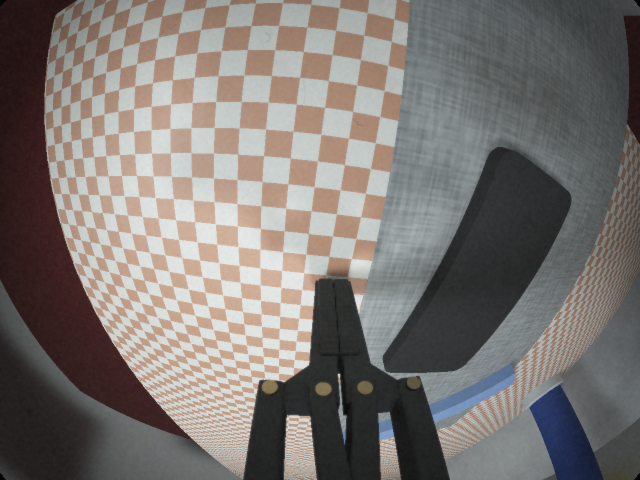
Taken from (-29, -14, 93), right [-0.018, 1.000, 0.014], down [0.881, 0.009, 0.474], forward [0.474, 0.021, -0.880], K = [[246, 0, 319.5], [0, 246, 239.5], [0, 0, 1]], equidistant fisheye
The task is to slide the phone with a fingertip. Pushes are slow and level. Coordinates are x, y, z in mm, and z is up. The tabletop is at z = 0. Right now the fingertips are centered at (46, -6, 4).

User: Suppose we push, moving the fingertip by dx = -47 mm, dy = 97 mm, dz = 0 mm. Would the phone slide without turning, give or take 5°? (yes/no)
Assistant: no

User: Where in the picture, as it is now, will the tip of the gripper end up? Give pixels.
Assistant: (524, 205)

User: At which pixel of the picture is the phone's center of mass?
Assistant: (481, 291)

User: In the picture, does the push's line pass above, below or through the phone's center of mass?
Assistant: Above it
